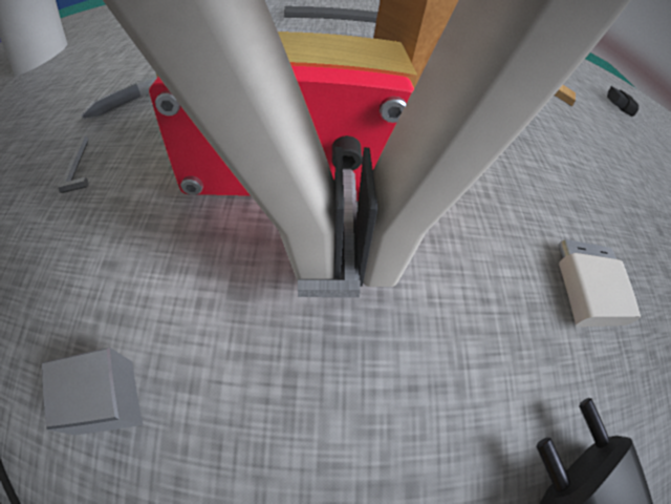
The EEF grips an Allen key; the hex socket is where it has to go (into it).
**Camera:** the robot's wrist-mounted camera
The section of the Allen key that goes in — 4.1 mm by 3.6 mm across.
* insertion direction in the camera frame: [0.00, -0.84, 0.55]
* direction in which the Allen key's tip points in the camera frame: [0.01, -0.90, 0.44]
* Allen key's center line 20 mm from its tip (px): (348, 243)
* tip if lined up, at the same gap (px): (347, 167)
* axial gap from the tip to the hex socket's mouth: 2.4 mm
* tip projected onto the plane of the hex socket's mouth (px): (346, 167)
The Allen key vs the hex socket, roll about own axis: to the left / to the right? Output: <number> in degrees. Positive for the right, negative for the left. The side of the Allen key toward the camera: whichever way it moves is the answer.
-5
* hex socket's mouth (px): (347, 161)
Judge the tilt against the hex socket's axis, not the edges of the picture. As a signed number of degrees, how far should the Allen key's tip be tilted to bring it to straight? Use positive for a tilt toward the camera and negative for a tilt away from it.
-7°
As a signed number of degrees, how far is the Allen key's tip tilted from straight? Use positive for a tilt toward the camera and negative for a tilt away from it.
+7°
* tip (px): (346, 173)
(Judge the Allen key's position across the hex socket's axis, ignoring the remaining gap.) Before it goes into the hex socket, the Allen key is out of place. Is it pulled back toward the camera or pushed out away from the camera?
Pushed out
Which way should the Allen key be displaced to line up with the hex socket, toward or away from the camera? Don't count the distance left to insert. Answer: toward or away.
toward
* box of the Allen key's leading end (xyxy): [339, 168, 354, 177]
